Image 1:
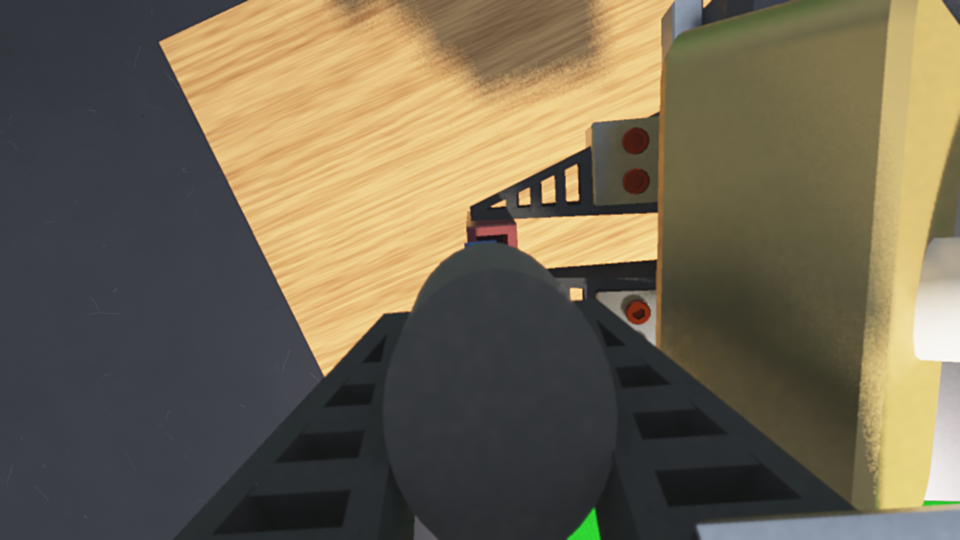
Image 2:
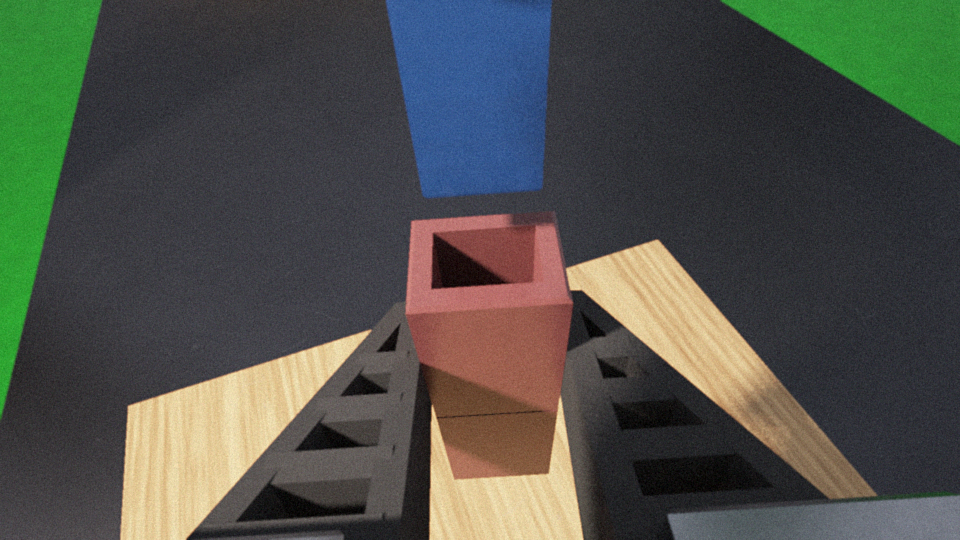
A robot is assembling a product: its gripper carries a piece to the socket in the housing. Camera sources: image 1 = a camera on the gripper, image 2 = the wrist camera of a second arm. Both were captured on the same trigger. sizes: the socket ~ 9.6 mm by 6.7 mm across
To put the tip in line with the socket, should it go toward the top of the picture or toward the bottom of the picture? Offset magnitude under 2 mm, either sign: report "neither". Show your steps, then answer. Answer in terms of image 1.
Tip at [481, 263], socket at [493, 256]
Gap along the axis ≈ 7.4 mm
Pushed straight in, it lands at [480, 257]
Its miss has a component of 0.4 px toward the bottom of the picture
Scale that way ≈ 4.56 px/mm
Offset = 0.4 / 4.56 = 0.1 mm
=> neither
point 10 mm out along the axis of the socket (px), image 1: [495, 265]
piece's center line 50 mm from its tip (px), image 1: [491, 350]
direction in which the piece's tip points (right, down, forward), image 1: [-0.02, -0.19, 0.98]
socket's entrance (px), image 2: [485, 255]
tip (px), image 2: [481, 169]
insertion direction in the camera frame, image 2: [0.06, 0.64, 0.76]
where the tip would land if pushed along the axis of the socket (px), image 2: [485, 233]
